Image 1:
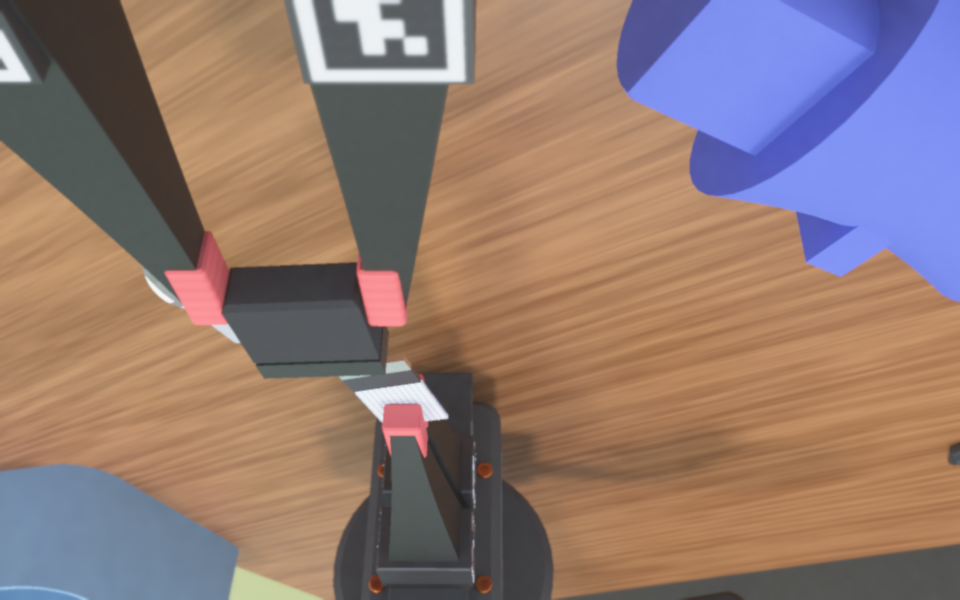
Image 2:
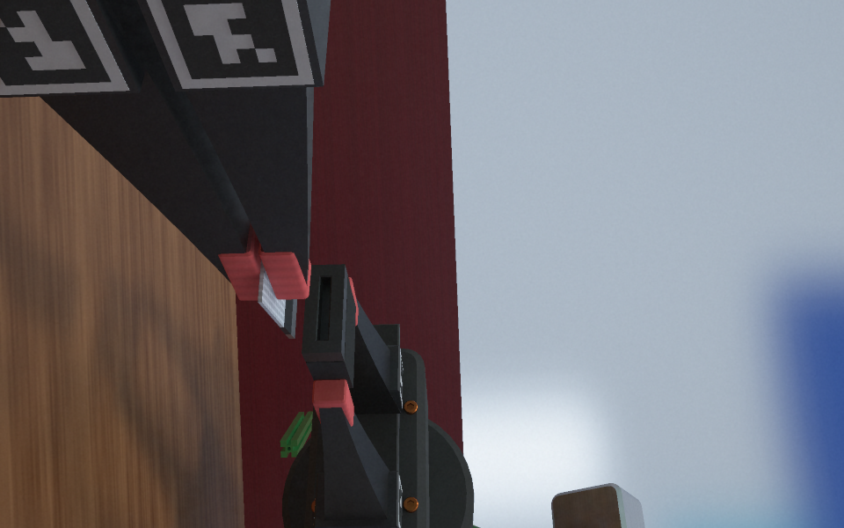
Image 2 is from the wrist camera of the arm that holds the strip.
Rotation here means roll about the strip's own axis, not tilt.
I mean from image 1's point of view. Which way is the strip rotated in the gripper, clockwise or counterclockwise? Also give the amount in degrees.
Counterclockwise, 1.4°
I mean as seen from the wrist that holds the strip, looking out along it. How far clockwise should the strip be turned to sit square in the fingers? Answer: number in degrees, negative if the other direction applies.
-1.4
